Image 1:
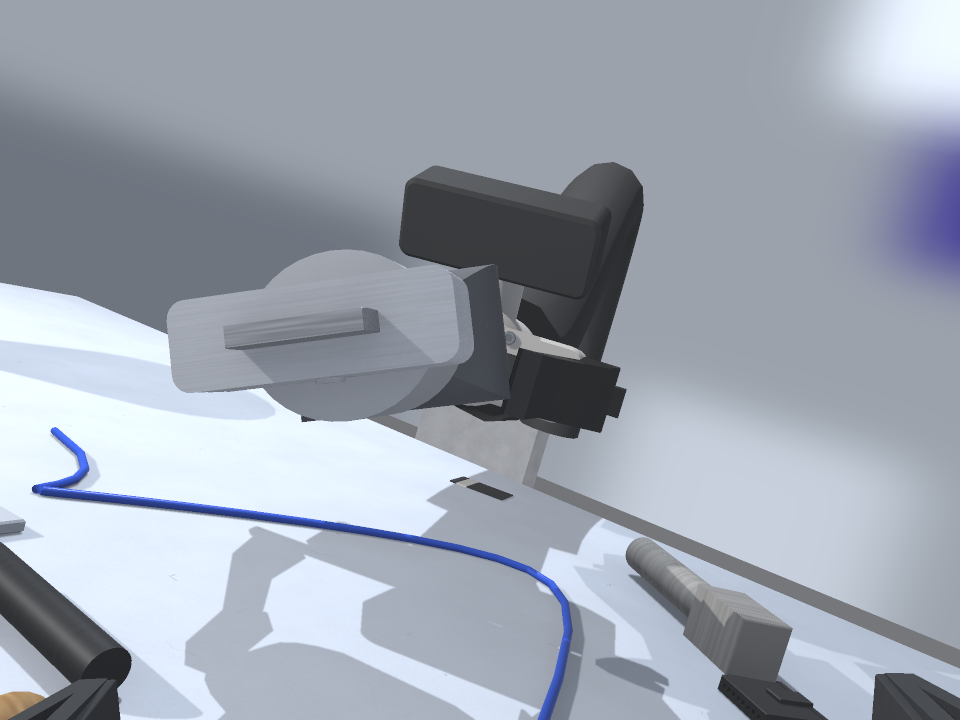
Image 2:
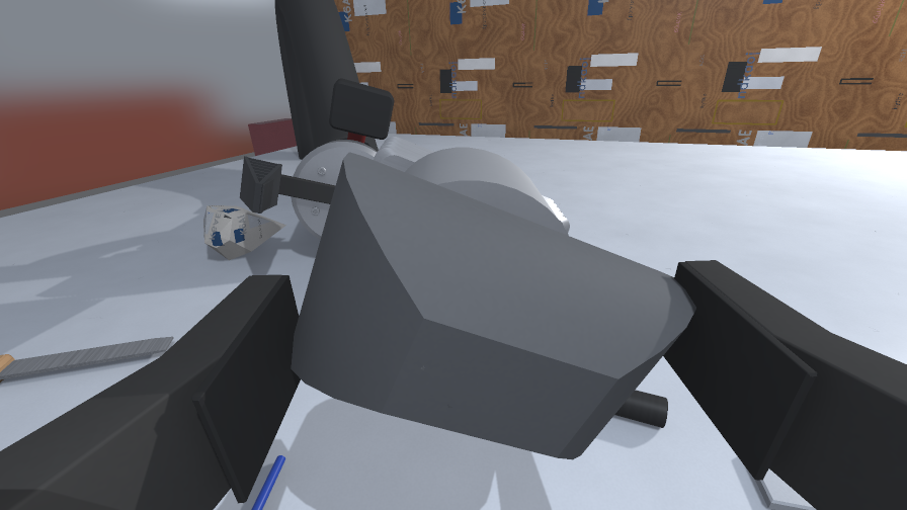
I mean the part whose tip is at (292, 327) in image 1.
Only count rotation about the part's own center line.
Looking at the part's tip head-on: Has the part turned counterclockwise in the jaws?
Yes
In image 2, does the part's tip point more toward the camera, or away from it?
Away
